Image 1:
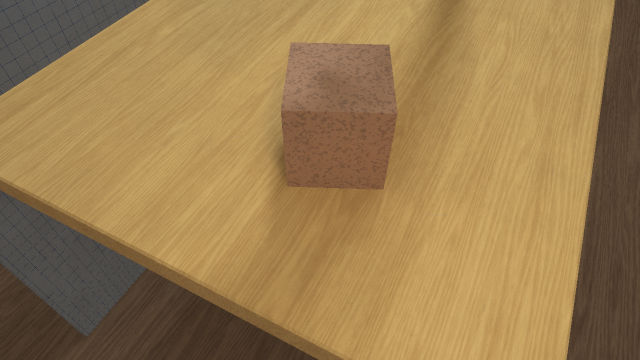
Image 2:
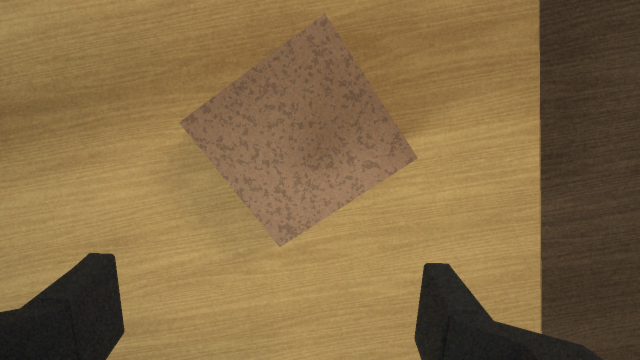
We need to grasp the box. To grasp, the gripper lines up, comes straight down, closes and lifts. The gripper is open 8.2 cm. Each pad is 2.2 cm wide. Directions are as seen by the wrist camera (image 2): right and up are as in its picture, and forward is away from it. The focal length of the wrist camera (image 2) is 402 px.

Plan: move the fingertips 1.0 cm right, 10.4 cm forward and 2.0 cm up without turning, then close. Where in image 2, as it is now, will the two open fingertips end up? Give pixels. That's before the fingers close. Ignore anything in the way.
(236, 200) and (390, 205)

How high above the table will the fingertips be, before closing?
6.6 cm

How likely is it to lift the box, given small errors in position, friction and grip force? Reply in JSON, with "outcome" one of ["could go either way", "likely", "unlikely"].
{"outcome": "unlikely"}
